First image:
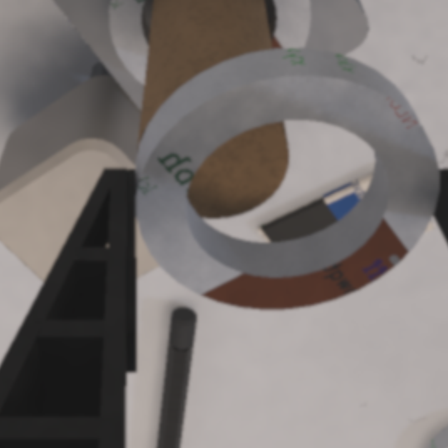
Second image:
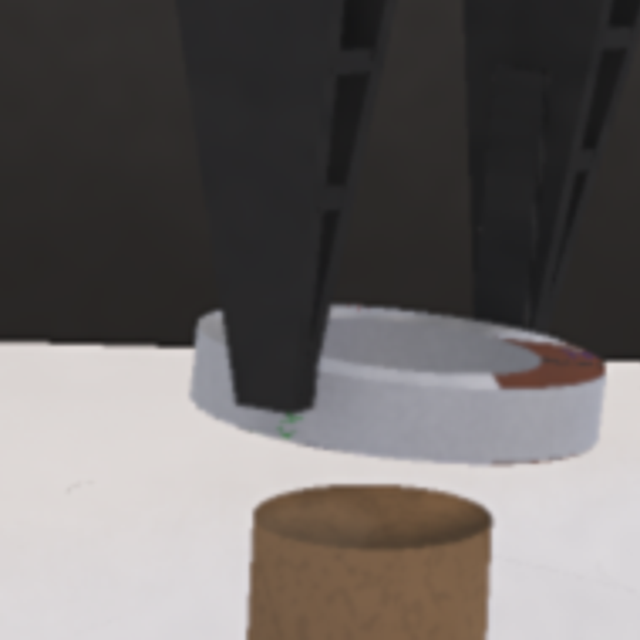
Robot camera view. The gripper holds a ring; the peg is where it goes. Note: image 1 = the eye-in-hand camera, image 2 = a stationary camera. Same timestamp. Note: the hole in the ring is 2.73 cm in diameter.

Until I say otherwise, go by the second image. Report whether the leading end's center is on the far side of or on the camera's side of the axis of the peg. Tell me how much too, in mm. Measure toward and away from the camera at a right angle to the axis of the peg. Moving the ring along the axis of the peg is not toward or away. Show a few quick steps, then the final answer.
The second image: leading end at (394,417), peg at (373,515)
The first image: leading end at (277,170), peg at (212,158)
Let g be the gap along the axis, d the offset away from the second image's camera, and s the offset to the right in the second image
s ≈ 1.6 mm
In the second image it looks 9.2 mm out along the axis: 0.96 g + 0.26 d = 9.2
In the first image it looks 9.2 mm across the axis (right is positive): 0.9 d + 0.44 s = 9.2
Solving: g = 7.0 mm, d = 9.4 mm
=> 9.4 mm to the far side
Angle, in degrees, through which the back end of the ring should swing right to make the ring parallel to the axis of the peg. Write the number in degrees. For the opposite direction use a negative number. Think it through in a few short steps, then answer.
Leading end at (394,417)
10 mm back along its center line: (407,315)
If it were straight, that would be at (399,315)
The difference has a component of 8.2 px right
At about 10.17 px/mm, that's 8.2 / 10.17 = 0.8 mm
Its back end leans asin(0.8 / 10) = 5° that way, so its leading end points left
=> -5
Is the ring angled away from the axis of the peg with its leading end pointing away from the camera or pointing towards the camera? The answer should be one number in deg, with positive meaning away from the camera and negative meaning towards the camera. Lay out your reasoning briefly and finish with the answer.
If it were straight, the ring would be seen about 76° from end-on
It's seen about 79° from end-on
Its back end leans 79 - 76 = 3° away from the camera, so its leading end points towards the camera
=> -3
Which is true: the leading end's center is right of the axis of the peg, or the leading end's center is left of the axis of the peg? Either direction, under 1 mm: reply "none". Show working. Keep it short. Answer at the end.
Leading end at (394,417), peg at (373,515)
Gap along the axis ≈ 7.0 mm
Pushed straight on, it lands at (390,489)
Its miss has a component of 16.3 px right
Scale that way ≈ 10.32 px/mm
Offset = 16.3 / 10.32 = 1.6 mm
=> right
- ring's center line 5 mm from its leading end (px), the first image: (284,193)
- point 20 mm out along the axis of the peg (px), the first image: (214,247)
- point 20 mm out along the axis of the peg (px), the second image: (383,305)
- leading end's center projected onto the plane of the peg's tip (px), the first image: (273,142)
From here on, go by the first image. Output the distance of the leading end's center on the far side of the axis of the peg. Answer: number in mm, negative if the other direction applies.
-2.2
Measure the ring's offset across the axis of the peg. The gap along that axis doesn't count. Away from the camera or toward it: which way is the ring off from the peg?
toward
